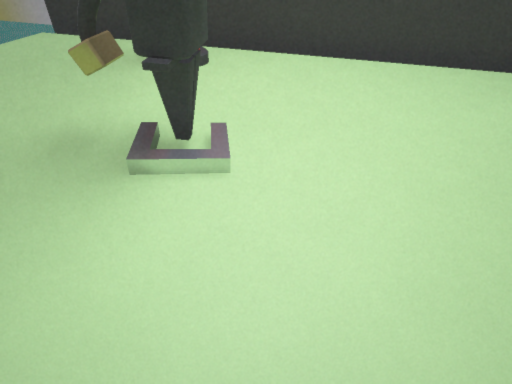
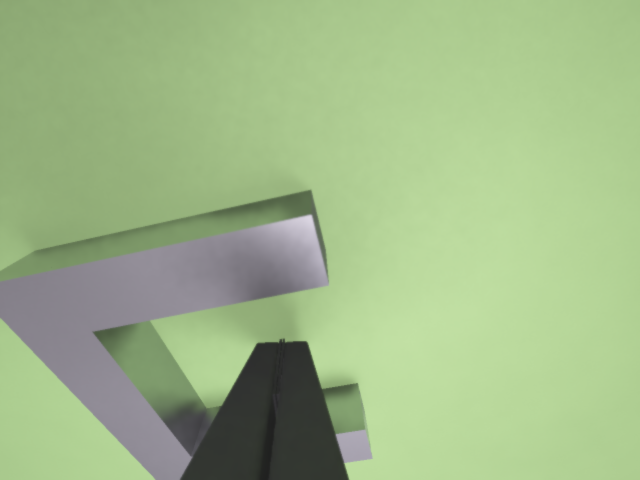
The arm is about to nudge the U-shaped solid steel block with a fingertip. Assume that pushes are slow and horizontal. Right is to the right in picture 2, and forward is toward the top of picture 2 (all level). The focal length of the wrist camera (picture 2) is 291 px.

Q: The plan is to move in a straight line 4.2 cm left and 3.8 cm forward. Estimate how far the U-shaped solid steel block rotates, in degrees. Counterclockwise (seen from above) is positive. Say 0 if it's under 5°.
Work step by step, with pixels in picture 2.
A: The push goes from (284, 355) to (87, 241).
In picture 2, it goes mostly left.
The center of mass is at (199, 371).
The push's line passes above the center of mass.
Pushing left, above the center of mass, turns it counterclockwise.
Answer: 19

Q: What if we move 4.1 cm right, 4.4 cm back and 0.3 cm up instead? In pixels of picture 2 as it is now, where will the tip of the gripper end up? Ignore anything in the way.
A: (407, 449)

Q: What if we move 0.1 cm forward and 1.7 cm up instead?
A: (277, 411)

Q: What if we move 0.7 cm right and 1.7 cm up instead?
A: (309, 412)
